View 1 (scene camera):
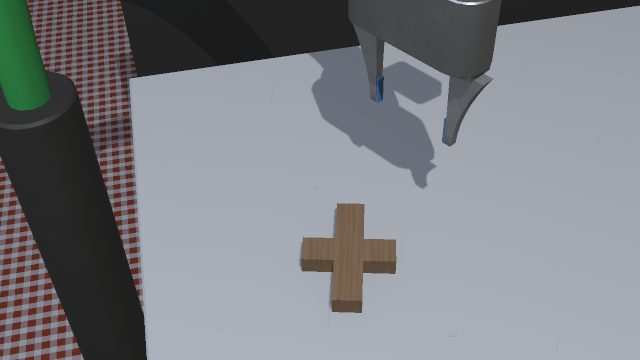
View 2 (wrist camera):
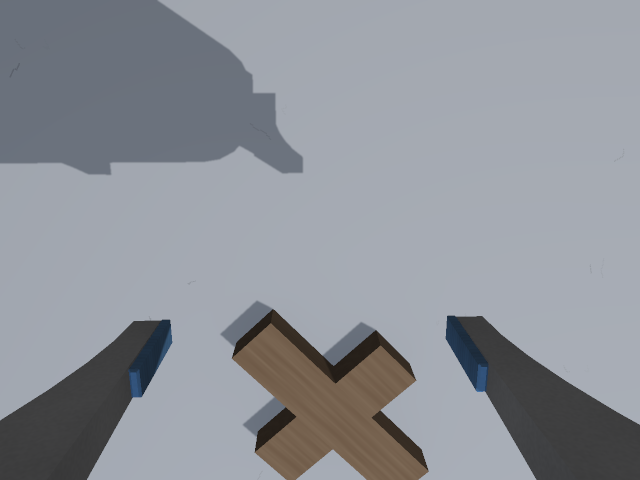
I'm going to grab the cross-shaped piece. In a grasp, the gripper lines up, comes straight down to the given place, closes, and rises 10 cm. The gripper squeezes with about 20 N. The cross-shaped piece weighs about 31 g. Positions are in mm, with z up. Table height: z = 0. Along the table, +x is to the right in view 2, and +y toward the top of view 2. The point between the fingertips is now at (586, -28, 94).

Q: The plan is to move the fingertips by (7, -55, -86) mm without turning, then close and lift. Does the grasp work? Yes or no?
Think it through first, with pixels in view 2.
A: Open fingertips: (250, 359) and (402, 357)
Their height above the table: 8 mm
Way in: a finger hits the cross-shaped piece at (247, 372).
Answer: No
